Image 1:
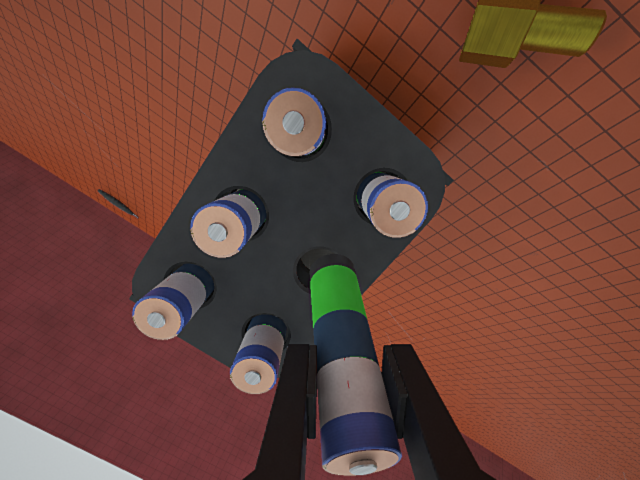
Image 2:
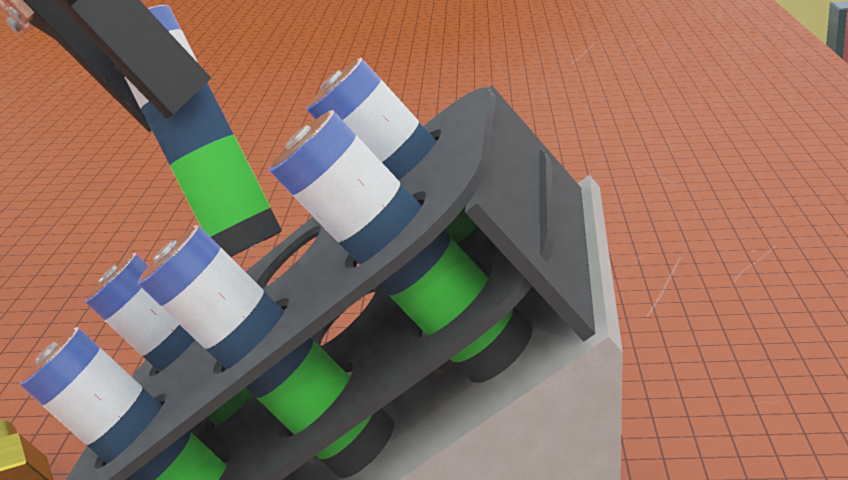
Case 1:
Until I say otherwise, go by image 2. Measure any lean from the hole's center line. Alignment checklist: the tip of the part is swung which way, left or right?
left
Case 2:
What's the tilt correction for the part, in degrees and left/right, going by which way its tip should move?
17.8° right
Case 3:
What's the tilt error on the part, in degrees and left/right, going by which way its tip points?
17.8° left
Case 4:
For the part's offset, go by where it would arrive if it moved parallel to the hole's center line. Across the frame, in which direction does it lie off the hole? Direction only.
left
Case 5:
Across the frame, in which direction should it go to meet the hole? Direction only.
right
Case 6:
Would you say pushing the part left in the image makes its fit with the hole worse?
Yes
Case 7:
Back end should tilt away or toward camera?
toward
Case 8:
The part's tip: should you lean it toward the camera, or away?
away
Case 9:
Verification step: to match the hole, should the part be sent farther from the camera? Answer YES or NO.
NO
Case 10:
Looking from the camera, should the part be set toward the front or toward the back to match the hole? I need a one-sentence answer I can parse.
It should be set toward the front.
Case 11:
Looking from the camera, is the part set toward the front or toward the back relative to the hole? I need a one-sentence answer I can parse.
It is set toward the back.
